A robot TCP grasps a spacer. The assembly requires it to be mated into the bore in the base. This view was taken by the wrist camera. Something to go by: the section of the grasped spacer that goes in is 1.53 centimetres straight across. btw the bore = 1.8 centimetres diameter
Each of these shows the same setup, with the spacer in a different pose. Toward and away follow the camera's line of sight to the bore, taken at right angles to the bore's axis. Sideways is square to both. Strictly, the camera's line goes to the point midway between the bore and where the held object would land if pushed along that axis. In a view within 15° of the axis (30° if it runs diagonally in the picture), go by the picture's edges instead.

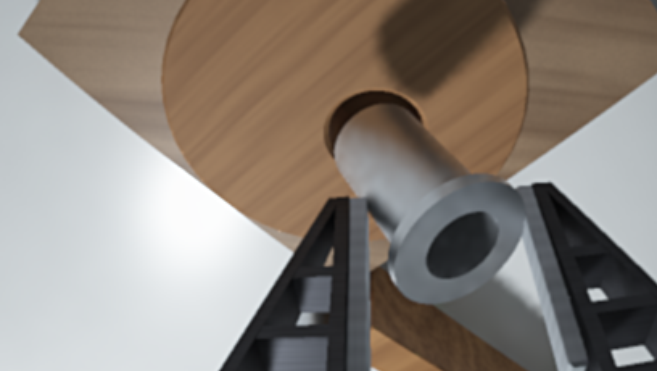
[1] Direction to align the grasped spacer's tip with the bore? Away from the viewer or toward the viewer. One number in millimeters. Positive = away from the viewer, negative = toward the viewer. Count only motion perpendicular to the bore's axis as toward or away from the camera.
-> 4.9
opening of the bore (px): (376, 134)
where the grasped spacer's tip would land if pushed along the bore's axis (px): (376, 112)

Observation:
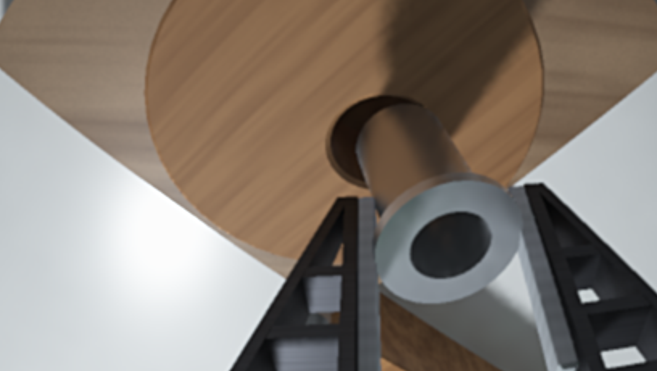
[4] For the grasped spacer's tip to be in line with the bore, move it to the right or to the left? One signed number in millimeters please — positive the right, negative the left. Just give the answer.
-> -3.0
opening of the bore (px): (382, 144)
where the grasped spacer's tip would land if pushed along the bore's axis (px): (400, 141)

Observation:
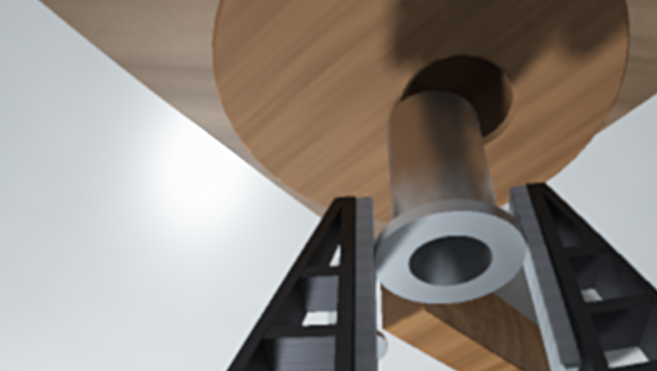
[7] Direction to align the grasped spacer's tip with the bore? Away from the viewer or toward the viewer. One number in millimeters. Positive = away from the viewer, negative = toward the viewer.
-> -3.0
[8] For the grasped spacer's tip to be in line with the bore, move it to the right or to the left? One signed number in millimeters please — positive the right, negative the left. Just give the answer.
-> 5.2
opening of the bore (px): (460, 105)
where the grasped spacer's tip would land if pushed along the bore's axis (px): (432, 125)

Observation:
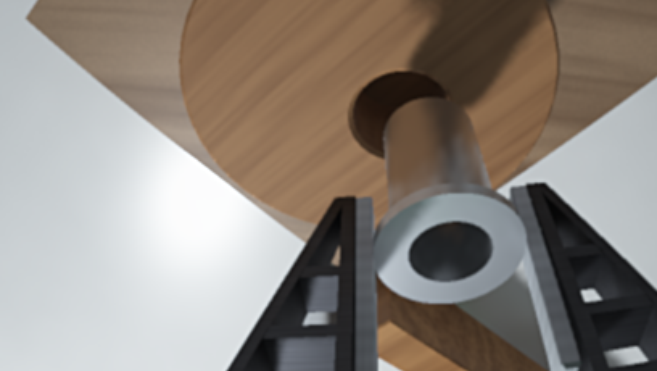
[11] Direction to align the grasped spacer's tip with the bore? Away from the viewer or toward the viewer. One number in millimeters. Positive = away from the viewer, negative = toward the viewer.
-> 0.3
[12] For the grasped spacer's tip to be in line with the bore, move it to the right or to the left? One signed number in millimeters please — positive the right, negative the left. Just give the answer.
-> -4.1
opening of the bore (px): (402, 117)
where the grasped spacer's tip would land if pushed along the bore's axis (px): (425, 112)

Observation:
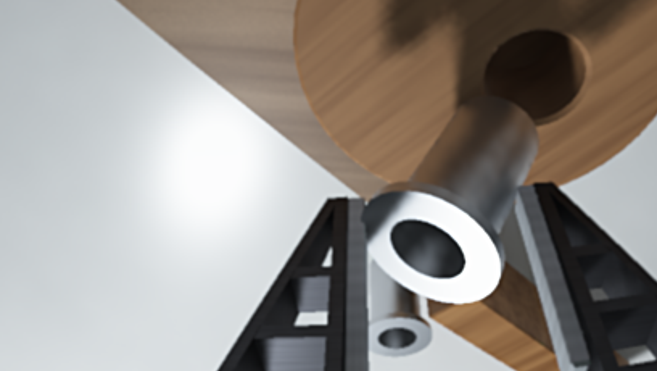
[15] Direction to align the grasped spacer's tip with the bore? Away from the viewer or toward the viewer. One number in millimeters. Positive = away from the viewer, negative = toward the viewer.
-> -4.5
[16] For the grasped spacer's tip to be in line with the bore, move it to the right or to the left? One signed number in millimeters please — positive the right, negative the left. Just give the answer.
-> 9.7
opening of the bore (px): (536, 79)
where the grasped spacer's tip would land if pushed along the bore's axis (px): (490, 119)

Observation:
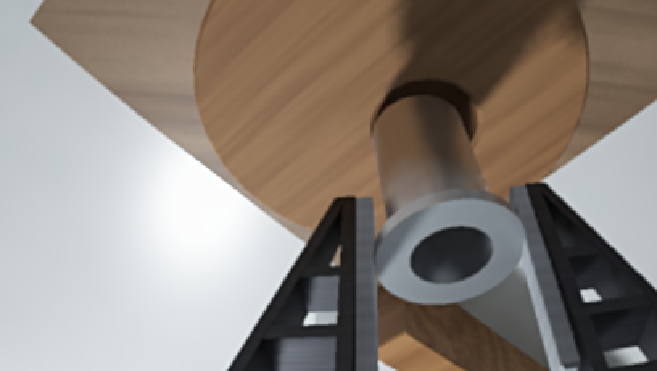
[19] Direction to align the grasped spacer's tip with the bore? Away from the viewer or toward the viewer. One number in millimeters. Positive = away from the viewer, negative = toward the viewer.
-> 1.0
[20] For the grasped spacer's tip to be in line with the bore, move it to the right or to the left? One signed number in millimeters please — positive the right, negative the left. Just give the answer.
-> 1.8
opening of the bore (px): (427, 127)
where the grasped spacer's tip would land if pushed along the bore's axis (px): (416, 124)

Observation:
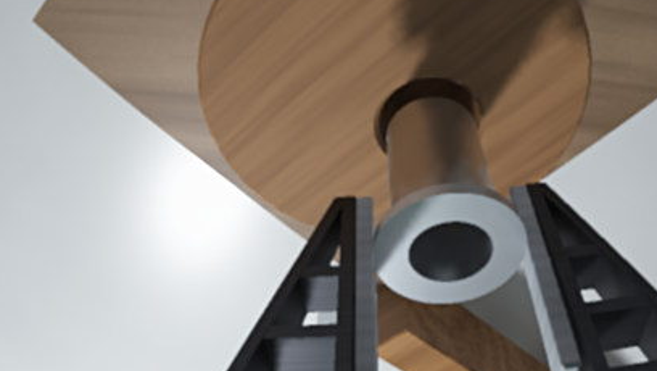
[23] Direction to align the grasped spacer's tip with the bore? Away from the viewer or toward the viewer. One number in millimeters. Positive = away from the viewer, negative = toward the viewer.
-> 0.0
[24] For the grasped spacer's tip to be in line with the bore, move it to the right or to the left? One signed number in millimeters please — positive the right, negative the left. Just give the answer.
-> 0.0
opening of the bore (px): (430, 125)
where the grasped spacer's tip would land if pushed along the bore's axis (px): (430, 125)

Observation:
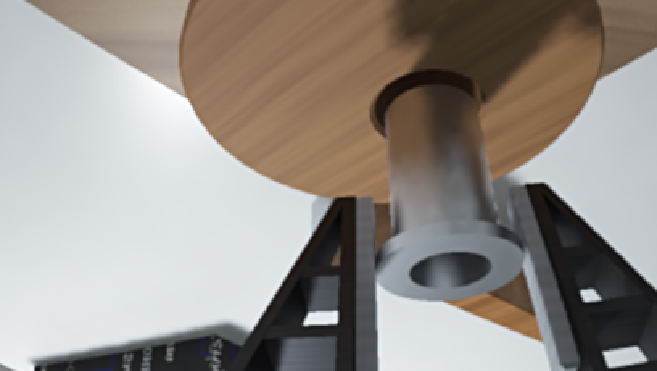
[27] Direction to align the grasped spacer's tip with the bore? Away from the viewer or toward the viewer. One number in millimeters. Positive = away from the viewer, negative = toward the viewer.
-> 0.4
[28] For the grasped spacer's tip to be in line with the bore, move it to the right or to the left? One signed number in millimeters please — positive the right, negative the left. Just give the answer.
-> -0.4
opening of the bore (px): (428, 111)
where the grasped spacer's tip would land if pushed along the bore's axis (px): (431, 109)
